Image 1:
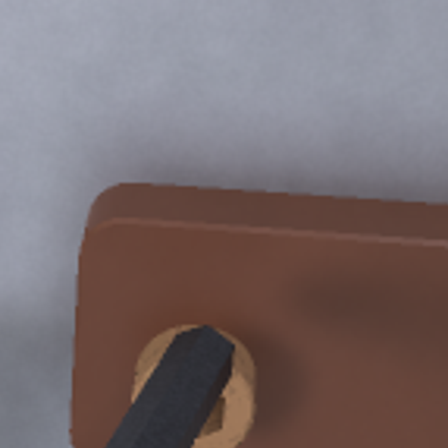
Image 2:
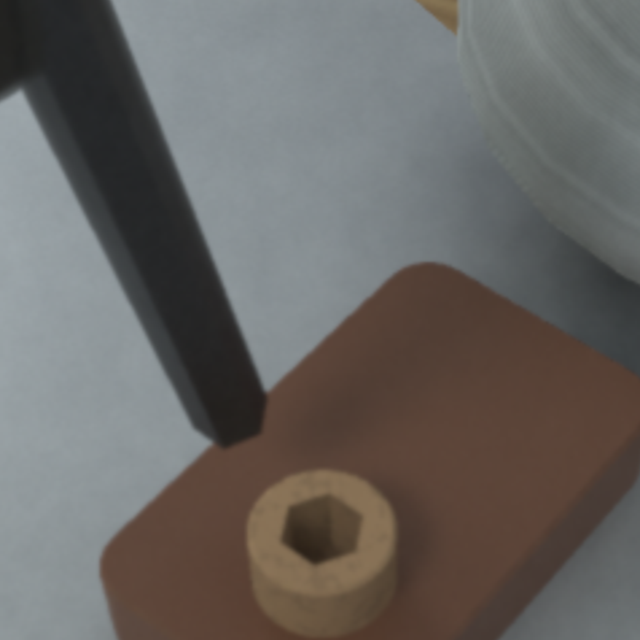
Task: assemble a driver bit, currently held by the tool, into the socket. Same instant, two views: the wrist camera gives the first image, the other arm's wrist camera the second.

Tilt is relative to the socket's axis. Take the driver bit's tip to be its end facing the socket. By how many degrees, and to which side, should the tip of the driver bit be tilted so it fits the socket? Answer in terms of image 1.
13° to the left

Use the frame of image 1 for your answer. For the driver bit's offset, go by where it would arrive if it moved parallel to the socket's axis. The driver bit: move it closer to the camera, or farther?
Farther

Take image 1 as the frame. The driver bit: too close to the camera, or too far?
Too close

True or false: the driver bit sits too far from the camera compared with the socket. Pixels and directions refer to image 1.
False

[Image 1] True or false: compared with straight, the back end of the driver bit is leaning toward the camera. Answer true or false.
false

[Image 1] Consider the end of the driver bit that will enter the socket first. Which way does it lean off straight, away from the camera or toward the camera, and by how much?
Toward the camera, 2°

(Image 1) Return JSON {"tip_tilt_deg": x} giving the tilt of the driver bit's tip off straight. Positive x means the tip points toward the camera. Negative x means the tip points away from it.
{"tip_tilt_deg": 2}

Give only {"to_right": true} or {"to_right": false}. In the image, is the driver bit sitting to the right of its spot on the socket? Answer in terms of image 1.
{"to_right": true}
